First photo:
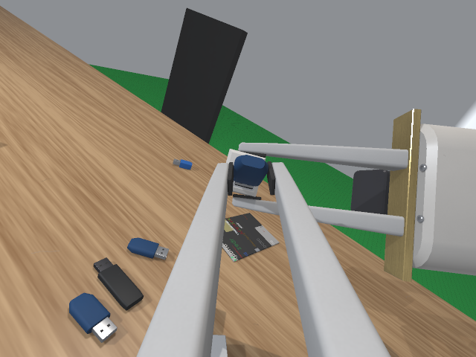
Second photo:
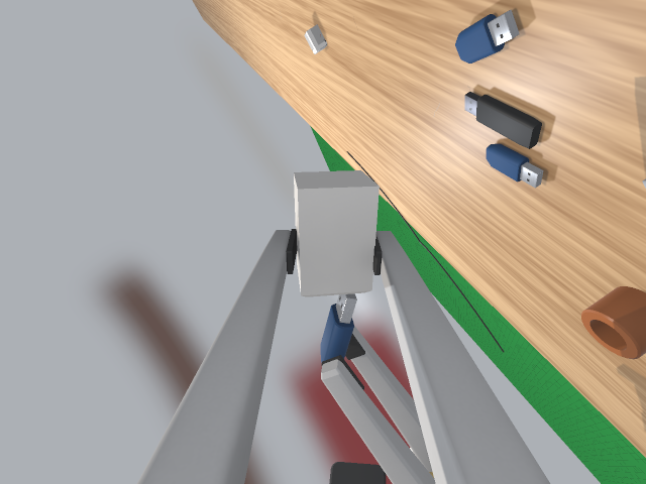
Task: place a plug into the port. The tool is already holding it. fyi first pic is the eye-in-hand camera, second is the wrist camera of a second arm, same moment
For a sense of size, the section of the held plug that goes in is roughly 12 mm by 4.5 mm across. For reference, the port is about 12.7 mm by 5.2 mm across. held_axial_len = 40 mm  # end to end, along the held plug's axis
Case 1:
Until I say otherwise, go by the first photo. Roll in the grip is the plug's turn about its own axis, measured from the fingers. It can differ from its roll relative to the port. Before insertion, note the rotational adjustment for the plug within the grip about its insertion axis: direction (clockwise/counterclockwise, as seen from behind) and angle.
Counterclockwise, 13°

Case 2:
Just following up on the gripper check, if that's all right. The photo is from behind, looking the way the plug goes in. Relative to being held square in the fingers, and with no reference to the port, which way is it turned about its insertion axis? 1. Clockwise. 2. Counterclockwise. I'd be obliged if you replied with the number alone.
1

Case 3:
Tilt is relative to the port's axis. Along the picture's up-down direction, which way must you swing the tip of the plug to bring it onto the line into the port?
Upward

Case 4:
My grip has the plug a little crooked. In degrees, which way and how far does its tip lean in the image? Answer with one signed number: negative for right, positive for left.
4°
